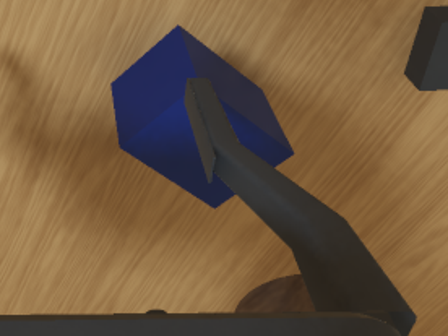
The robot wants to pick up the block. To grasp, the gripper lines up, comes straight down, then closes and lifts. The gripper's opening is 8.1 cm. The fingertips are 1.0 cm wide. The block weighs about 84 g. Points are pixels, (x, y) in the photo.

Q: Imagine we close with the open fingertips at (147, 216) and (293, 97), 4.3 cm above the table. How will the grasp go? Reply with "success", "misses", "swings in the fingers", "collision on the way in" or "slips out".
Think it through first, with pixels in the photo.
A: Way in: clear.
Between the pads: nothing. They close 0.4 cm short of it.
Answer: misses
